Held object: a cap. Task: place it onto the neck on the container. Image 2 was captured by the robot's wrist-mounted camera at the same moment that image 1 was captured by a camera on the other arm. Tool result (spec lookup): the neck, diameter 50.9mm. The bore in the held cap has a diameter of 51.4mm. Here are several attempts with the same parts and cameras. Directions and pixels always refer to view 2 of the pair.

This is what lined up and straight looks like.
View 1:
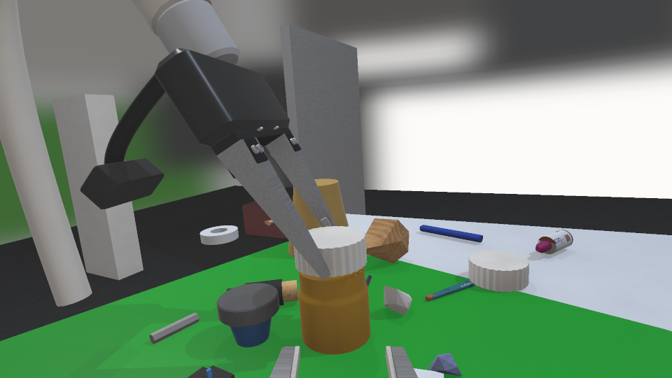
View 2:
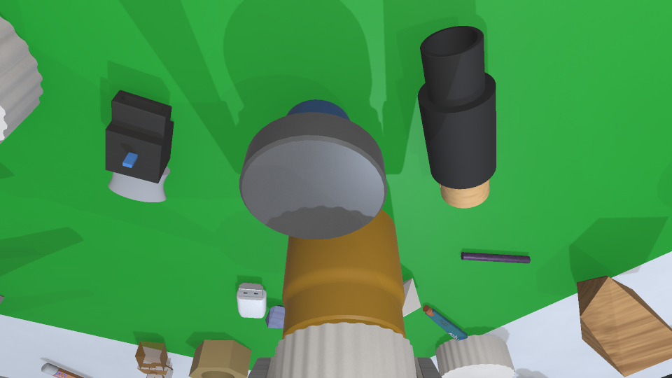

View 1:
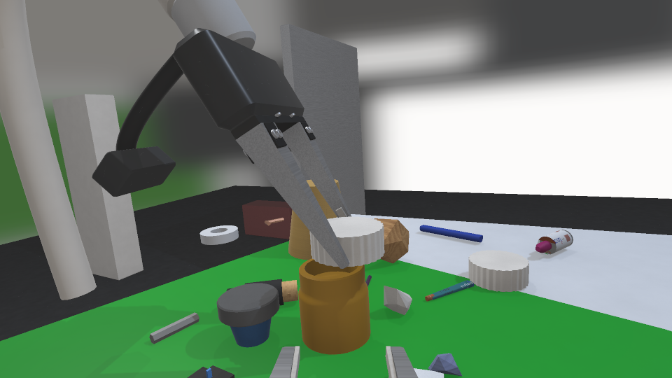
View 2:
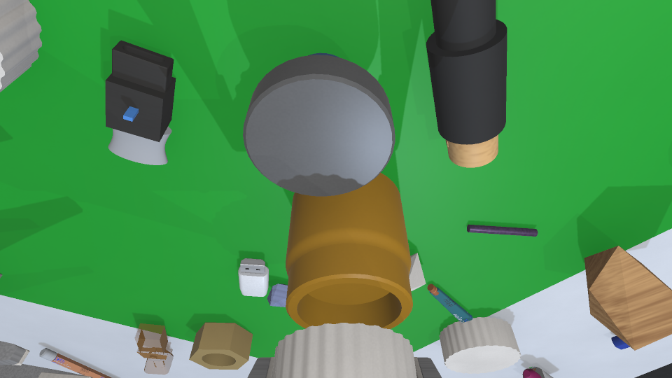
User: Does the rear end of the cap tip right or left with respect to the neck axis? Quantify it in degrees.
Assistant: 0°
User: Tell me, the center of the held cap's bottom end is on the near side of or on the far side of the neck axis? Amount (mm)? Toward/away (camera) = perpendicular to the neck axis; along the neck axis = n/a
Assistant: far side, 14 mm

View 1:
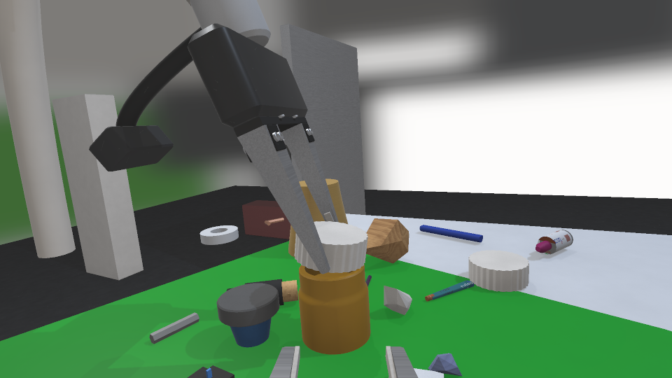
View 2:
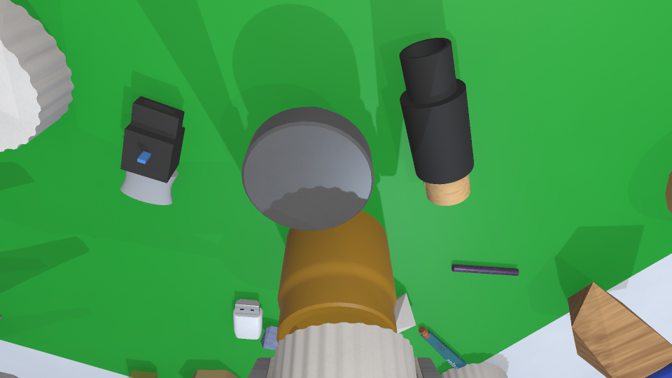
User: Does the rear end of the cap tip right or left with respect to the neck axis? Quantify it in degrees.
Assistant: 0°
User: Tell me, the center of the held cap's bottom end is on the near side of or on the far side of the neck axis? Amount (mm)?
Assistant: near side, 1 mm

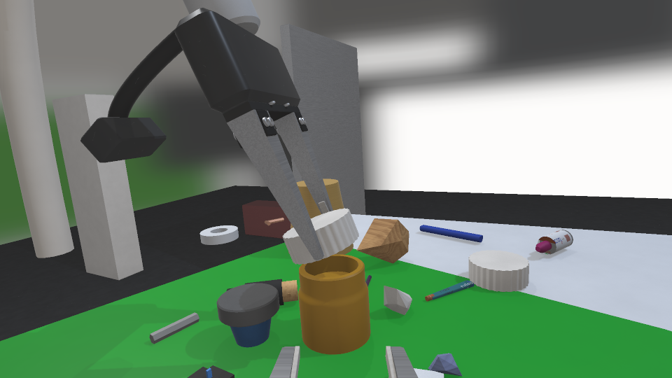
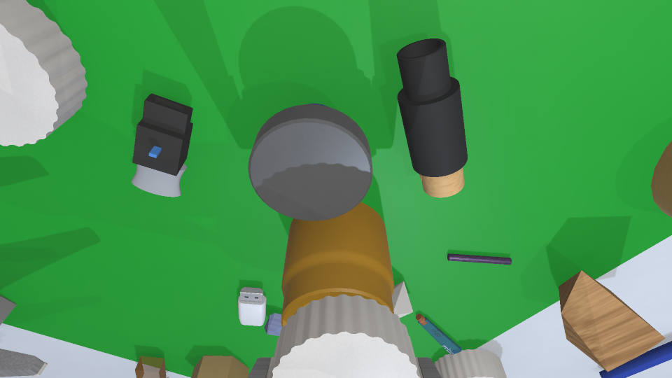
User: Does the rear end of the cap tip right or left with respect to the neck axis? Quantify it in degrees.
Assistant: 0°
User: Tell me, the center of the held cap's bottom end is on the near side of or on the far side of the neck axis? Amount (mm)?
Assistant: near side, 4 mm
